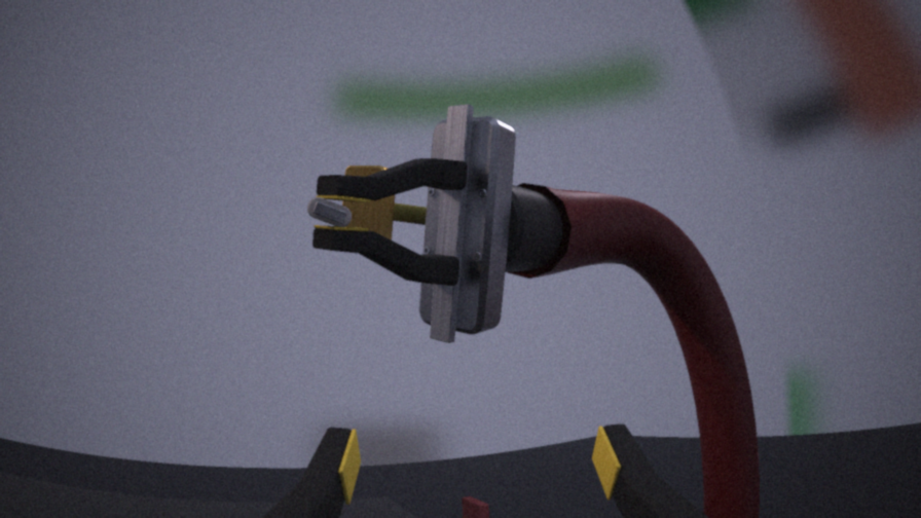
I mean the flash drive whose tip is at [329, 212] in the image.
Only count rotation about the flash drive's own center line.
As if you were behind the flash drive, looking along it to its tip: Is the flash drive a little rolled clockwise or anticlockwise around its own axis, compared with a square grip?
Anticlockwise
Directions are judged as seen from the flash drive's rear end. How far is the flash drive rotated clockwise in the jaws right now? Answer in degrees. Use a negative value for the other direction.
-17
